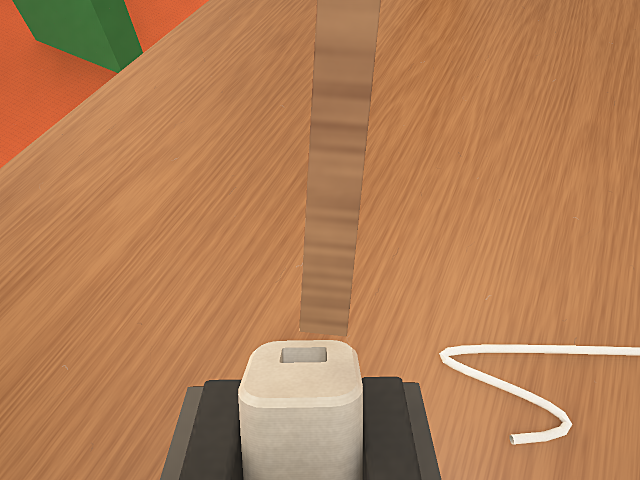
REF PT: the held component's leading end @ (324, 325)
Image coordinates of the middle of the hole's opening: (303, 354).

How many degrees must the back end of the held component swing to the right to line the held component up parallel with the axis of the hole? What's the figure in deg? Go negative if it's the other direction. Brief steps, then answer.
Tip at (324, 325)
50 mm back along its center line: (345, 55)
If it were straight, that would be at (319, 61)
The difference has a component of 23.3 px to the right
At about 5.91 px/mm, that's 23.3 / 5.91 = 3.9 mm
Its back end leans asin(3.9 / 50) = 4° that way, so its tip points to the left
=> -4

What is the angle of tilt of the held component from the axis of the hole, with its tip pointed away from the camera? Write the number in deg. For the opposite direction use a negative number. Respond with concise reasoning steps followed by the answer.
If it were straight, the held component would be seen about 67° from end-on
It's seen about 57° from end-on
Its back end leans 67 - 57 = 10° nearer to the camera, so its tip points further from the camera
=> +10

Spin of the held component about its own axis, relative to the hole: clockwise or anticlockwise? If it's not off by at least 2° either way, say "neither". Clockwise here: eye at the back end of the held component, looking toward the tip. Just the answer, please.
Clockwise

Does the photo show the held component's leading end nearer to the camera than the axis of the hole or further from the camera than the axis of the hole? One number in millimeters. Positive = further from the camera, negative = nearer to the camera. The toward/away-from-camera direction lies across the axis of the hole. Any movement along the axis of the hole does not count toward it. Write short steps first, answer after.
Tip at (324, 325), hole at (303, 354)
Gap along the axis ≈ 8.2 mm
Pushed straight in, it lands at (324, 362)
Its miss has a component of 8.8 px nearer to the camera
Scale that way ≈ 2.34 px/mm
Offset = 8.8 / 2.34 = 3.8 mm
=> -3.8
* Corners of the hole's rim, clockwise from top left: (282, 347), (326, 346), (326, 362), (279, 363)
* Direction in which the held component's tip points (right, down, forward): [-0.07, 0.94, 0.34]
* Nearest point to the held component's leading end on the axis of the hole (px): (302, 318)
